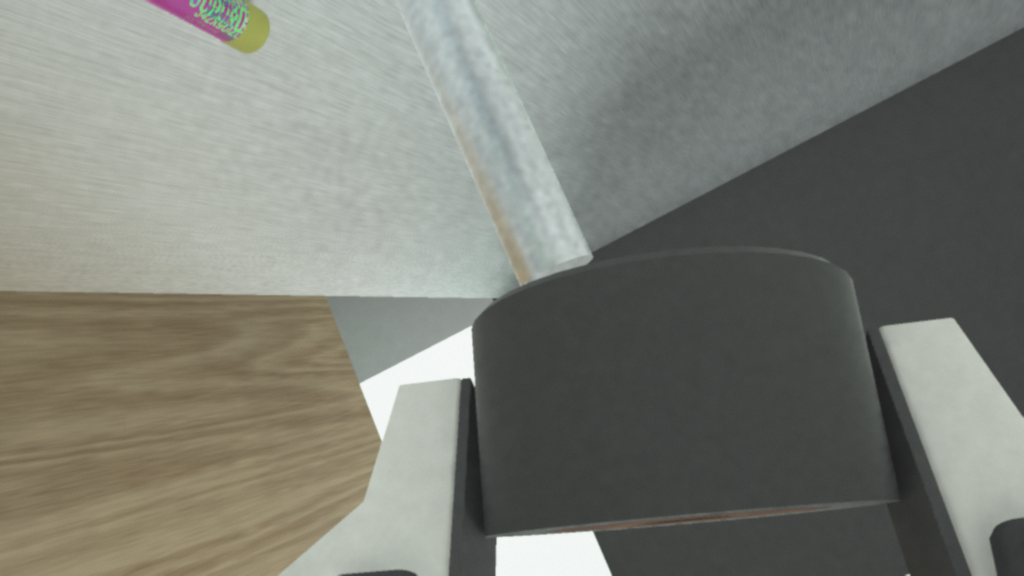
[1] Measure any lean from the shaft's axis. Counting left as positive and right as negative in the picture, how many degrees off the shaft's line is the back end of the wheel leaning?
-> 17°

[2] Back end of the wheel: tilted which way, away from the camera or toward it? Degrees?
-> Toward the camera, 10°

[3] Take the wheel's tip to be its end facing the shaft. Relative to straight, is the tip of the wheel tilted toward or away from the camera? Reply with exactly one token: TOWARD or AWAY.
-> AWAY

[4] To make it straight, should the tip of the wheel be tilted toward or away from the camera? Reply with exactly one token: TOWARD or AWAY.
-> TOWARD

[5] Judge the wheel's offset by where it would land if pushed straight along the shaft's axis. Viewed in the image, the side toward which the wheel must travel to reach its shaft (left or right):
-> Left

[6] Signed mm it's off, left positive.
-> -7.3 mm

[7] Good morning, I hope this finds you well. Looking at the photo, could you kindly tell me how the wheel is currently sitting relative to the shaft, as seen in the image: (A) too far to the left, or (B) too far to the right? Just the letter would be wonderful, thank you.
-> B
